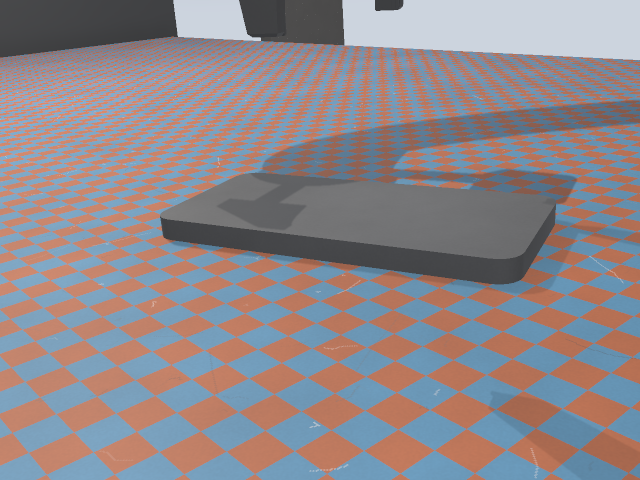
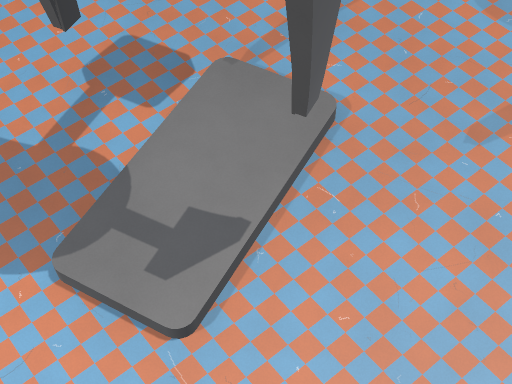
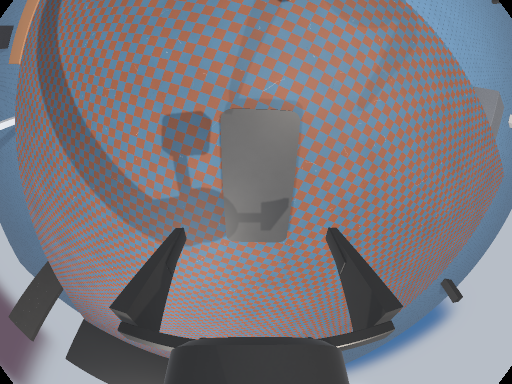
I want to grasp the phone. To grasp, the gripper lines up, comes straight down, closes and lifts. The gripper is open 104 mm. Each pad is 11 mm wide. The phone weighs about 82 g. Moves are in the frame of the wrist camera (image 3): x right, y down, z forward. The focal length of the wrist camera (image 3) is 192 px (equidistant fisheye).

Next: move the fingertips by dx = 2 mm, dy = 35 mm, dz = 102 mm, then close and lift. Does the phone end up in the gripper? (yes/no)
no
